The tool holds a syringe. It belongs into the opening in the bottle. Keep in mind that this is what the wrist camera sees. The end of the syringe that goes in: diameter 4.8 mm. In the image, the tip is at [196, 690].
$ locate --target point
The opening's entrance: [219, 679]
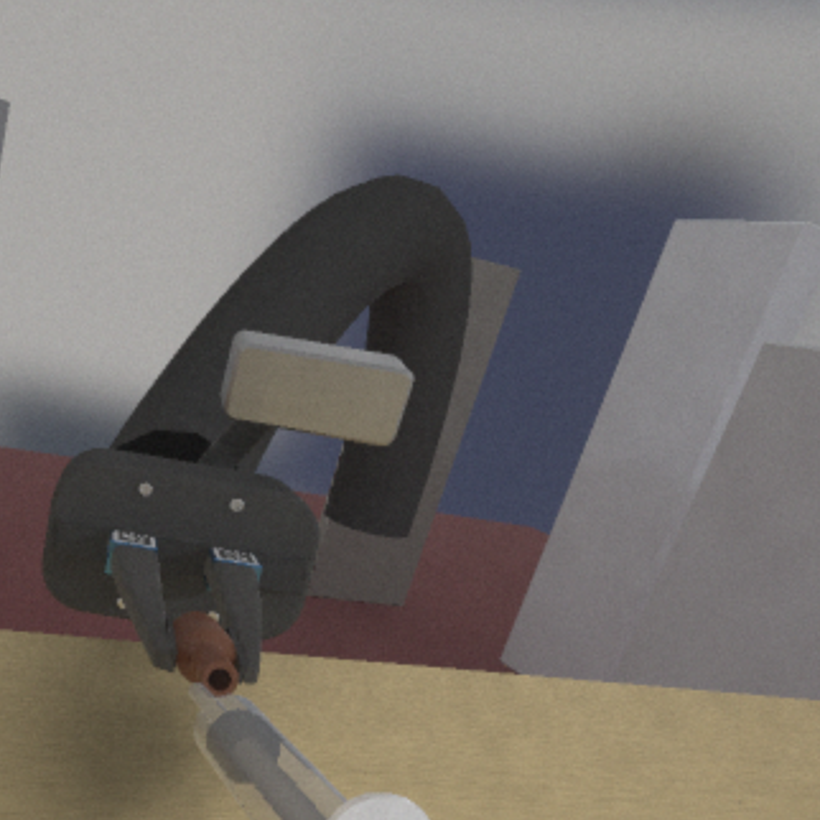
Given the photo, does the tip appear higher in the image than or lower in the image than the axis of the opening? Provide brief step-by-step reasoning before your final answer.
Tip at [196, 690], opening at [219, 679]
Gap along the axis ≈ 0.5 mm
Pushed straight in, it lands at [196, 689]
Its miss has a component of 10.3 px down in the image
Scale that way ≈ 4.36 px/mm
Offset = 10.3 / 4.36 = 2.4 mm
Answer: lower
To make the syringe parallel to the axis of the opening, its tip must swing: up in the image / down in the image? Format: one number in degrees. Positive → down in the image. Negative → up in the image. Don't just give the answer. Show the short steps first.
Tip at [196, 690]
50 mm back along its center line: [274, 784]
If it were straight, that would be at [228, 759]
The difference has a component of 26.3 px down in the image
At about 5.71 px/mm, that's 26.3 / 5.71 = 4.6 mm
Its rear end leans asin(4.6 / 50) = 5° that way, so its tip points up in the image
Answer: 5
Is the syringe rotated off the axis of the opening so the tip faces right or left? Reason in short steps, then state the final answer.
Tip at [196, 690]
50 mm back along its center line: [274, 784]
If it were straight, that would be at [228, 759]
The difference has a component of 47.8 px right
At about 5.91 px/mm, that's 47.8 / 5.91 = 8.1 mm
Its rear end leans asin(8.1 / 50) = 9° that way, so its tip points left
Answer: left
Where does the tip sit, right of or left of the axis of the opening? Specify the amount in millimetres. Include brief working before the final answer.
Tip at [196, 690], opening at [219, 679]
Gap along the axis ≈ 0.5 mm
Pushed straight in, it lands at [196, 689]
Its miss has a component of 23.0 px left
Scale that way ≈ 4.45 px/mm
Offset = 23.0 / 4.45 = 5.2 mm
Answer: 5.2 mm left
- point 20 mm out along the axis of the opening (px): [232, 701]
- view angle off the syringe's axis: 24 degrees
